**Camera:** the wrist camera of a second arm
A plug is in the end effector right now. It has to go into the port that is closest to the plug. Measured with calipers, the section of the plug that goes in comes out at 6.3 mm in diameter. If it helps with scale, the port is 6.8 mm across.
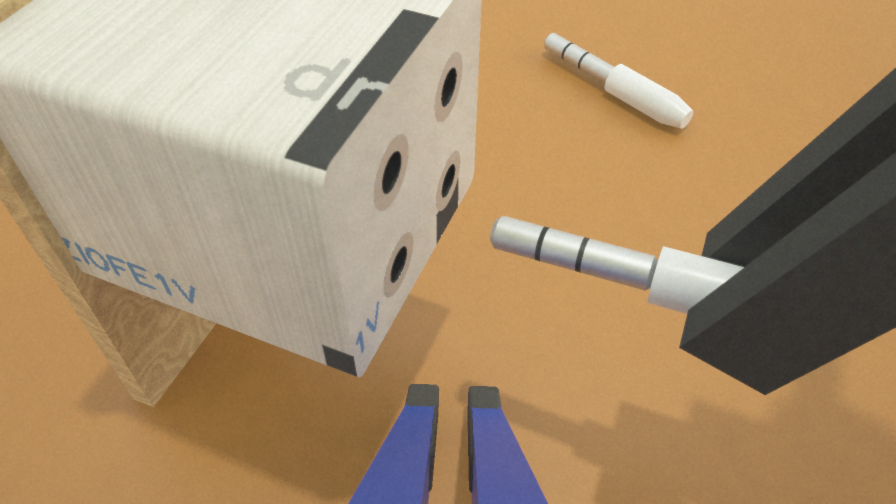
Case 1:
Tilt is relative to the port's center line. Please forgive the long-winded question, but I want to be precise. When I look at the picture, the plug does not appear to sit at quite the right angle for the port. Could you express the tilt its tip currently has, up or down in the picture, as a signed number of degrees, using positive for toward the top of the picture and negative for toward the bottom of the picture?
-2°
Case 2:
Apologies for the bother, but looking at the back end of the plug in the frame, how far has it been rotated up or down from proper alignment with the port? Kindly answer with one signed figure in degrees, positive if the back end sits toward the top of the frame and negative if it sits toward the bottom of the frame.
+2°
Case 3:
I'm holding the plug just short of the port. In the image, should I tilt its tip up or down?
Up
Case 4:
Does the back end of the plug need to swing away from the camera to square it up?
Yes
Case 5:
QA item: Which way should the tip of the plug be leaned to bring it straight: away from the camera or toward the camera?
The tip should be leaned 4° toward the camera.
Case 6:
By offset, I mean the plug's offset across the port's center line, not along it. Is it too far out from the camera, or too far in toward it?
Too far in toward the camera, 2.1 mm.
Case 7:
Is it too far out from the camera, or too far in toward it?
Too far in toward the camera, 2.1 mm.
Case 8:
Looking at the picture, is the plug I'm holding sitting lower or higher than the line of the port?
lower
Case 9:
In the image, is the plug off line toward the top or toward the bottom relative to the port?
Toward the bottom
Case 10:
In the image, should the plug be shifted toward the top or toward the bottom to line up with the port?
Toward the top
